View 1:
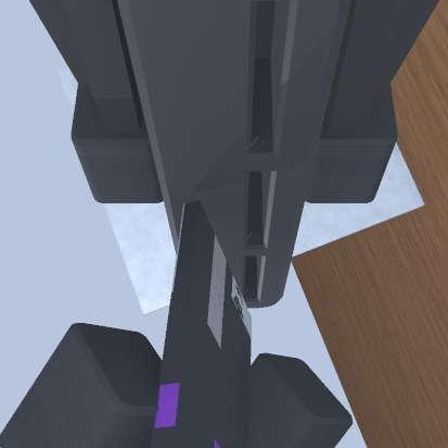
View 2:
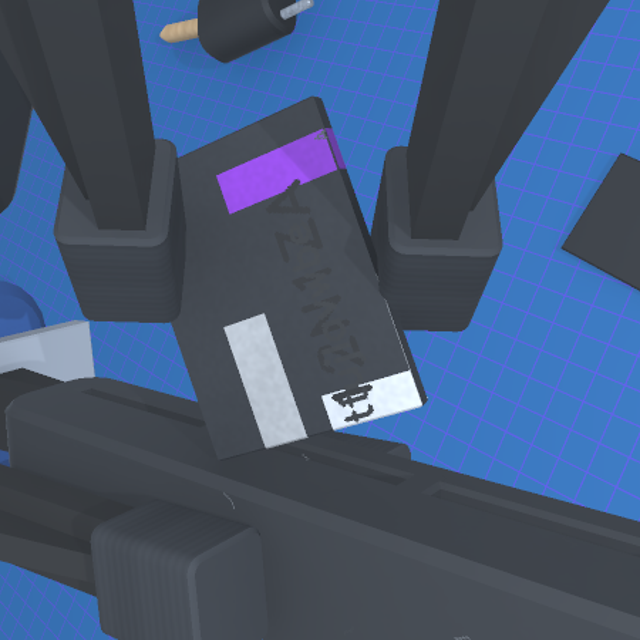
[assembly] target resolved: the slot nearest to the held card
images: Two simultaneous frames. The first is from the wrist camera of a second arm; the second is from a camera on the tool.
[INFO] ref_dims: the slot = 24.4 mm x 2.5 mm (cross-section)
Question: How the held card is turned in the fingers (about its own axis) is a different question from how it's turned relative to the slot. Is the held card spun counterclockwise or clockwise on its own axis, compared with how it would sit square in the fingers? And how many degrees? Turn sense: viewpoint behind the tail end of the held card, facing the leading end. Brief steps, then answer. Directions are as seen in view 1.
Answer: Across its leading end, its midline runs from [213, 265] to [228, 263]
Square in the fingers, that would run from [214, 267] to [226, 261]
So it's rolled about 26° clockwise
Answer: Clockwise, 26°

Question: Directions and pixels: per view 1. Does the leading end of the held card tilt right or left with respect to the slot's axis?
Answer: Right

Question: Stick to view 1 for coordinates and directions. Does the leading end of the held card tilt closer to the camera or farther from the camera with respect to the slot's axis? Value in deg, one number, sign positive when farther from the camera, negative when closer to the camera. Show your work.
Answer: If it were straight, the held card would be seen about 71° from end-on
It's seen about 50° from end-on
Its tail end leans 71 - 50 = 21° closer to the camera, so its leading end points farther from the camera
Answer: 21

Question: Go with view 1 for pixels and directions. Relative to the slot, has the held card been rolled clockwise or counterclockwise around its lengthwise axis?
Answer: Counterclockwise

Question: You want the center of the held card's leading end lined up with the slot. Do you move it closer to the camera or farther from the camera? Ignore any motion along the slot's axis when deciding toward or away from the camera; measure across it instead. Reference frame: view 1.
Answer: Closer

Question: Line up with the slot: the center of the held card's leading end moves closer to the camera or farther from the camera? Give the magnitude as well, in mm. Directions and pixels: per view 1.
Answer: Closer, 5.1 mm

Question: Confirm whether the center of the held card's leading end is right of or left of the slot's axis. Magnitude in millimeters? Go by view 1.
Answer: Left, 4.8 mm

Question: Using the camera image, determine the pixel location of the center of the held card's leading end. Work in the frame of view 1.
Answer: [220, 264]

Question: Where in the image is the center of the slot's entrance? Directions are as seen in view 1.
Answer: [257, 215]

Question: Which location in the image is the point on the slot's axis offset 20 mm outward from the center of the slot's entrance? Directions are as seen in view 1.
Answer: [260, 376]

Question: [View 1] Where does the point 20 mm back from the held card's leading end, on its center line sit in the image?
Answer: [210, 405]

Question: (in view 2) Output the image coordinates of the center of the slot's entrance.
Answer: [309, 451]

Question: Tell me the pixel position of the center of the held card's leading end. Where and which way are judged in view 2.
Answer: [318, 433]

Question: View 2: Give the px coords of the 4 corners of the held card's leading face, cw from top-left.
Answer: [218, 462], [228, 456], [428, 401], [422, 406]

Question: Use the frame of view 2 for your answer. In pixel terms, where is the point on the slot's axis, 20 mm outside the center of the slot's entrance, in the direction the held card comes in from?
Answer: [305, 276]

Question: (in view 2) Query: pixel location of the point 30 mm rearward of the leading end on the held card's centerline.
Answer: [223, 159]

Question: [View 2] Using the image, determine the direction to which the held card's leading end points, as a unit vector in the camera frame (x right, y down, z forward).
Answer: [0.33, 0.94, -0.03]

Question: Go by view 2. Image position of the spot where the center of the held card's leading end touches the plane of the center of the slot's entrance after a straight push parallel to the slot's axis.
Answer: [319, 476]

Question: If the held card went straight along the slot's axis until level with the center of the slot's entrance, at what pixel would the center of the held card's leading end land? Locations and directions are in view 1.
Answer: [221, 230]

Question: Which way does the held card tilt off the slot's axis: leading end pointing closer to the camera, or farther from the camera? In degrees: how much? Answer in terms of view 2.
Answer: Closer, 12°

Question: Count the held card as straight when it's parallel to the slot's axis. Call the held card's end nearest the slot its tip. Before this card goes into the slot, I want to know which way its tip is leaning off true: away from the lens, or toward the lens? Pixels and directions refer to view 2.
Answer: Toward the lens
